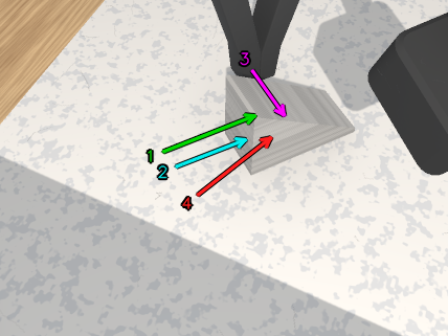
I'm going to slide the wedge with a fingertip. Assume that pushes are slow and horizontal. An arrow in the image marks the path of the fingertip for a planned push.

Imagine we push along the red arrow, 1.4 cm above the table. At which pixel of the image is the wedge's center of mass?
(276, 120)

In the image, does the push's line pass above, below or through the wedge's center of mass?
Below it

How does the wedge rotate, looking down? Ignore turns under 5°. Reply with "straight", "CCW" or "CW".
CCW
